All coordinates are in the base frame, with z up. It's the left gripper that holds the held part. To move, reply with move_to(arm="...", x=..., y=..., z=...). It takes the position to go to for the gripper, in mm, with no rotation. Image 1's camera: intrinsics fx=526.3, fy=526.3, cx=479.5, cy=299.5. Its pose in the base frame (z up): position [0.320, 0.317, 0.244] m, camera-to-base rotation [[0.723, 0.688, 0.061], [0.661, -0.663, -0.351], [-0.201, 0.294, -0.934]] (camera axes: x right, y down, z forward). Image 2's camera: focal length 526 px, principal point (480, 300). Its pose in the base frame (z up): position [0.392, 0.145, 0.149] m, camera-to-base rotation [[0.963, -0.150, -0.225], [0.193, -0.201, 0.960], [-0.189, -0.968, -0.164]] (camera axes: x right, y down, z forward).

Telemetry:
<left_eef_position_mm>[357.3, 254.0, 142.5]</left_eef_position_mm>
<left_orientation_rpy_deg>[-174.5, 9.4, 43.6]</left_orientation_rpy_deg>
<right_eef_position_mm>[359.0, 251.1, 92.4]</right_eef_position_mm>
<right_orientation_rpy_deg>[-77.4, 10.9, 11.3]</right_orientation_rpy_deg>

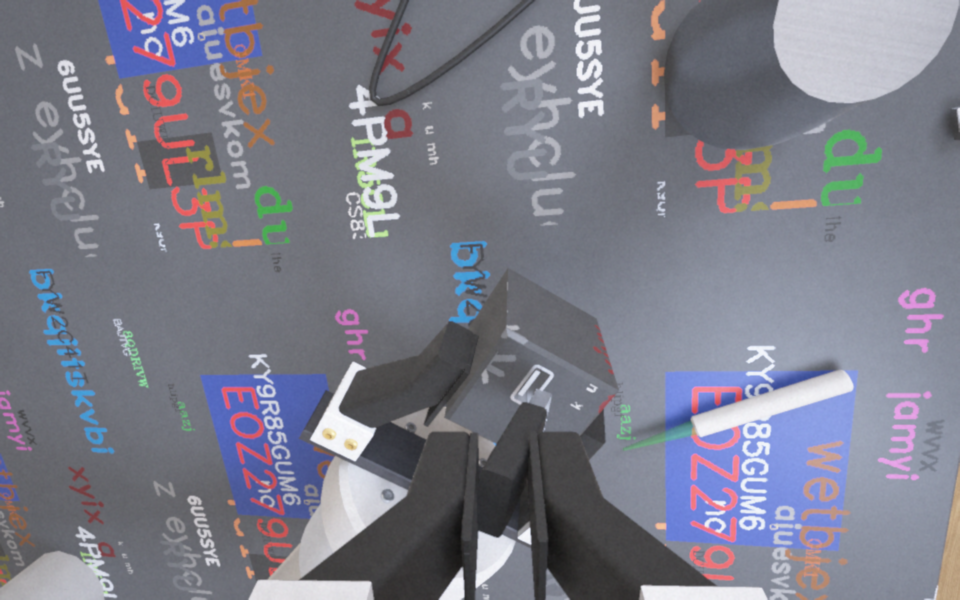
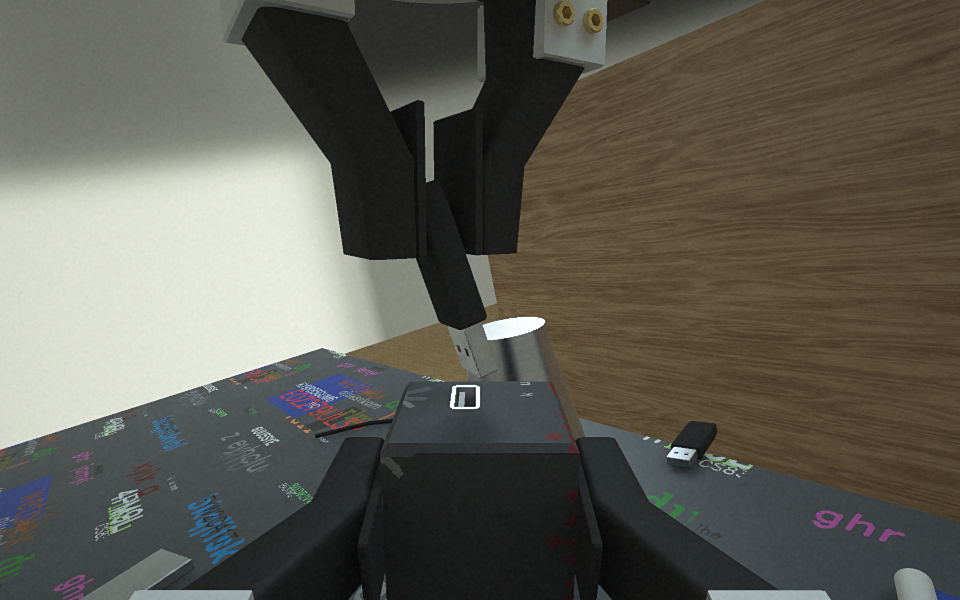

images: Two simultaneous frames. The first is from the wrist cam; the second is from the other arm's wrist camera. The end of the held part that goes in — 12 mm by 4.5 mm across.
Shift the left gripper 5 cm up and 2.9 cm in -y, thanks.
move_to(arm="left", x=357.3, y=225.0, z=192.5)
